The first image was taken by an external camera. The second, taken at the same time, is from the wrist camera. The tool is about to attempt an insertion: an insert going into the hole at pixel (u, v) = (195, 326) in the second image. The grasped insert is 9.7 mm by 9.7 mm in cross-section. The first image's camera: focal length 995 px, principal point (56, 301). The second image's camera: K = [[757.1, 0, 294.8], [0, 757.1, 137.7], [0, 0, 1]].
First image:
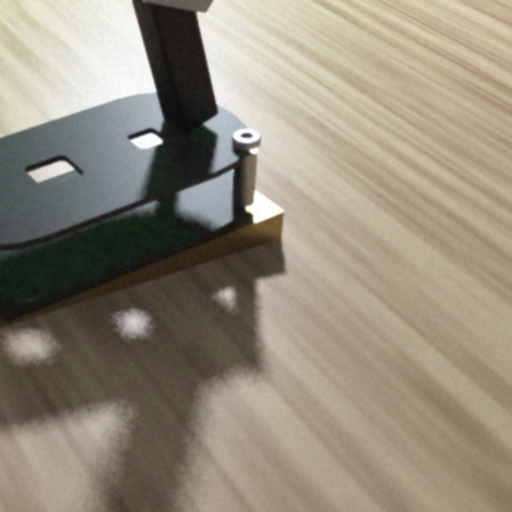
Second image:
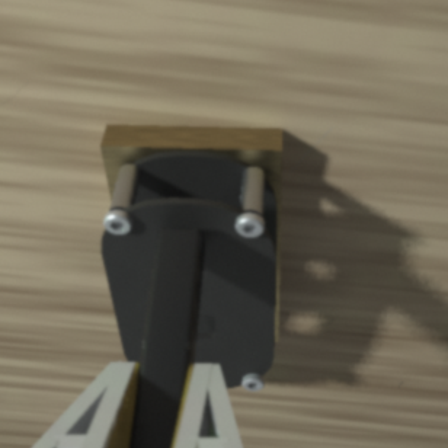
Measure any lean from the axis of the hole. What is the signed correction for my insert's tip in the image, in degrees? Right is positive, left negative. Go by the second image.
2°
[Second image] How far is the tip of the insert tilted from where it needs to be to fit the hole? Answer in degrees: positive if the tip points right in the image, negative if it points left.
-2°
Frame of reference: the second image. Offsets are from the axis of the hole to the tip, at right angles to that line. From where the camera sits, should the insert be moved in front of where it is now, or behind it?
behind
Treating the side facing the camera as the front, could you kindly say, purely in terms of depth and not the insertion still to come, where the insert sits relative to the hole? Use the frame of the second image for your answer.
In front of it
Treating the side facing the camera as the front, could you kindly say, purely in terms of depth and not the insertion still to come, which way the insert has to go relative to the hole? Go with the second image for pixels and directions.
Toward the back
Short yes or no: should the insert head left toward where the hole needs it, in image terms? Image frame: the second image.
No
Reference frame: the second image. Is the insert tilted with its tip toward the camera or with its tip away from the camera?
It's tilted 14° with its tip toward the camera.
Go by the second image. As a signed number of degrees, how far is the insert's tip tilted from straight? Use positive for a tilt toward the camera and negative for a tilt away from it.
+14°
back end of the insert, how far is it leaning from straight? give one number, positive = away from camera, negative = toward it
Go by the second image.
+14°
